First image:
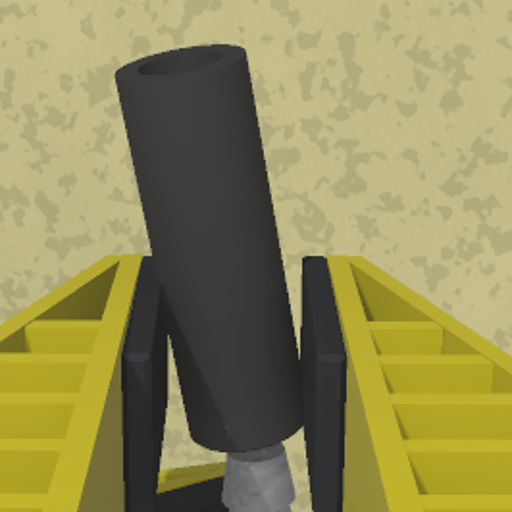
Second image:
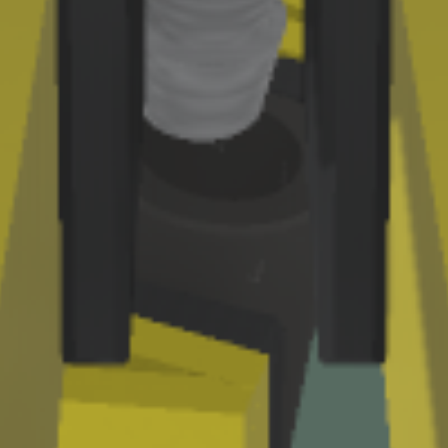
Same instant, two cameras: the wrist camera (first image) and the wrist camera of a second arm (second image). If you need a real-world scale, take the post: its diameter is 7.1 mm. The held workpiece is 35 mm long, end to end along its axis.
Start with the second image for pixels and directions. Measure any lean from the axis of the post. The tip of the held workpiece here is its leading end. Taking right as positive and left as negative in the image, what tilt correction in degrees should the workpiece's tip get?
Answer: -4°
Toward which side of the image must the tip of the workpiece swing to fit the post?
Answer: Left
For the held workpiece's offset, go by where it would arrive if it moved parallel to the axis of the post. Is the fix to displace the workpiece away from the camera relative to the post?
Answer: Yes
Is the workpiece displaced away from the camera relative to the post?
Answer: No
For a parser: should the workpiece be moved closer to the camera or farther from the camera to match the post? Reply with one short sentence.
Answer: It should be moved farther from the camera.
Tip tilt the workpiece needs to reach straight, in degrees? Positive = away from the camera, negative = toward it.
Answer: -5°
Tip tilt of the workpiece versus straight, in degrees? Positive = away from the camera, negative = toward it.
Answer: +5°
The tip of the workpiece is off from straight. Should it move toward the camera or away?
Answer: toward
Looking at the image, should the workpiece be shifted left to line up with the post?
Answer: Yes
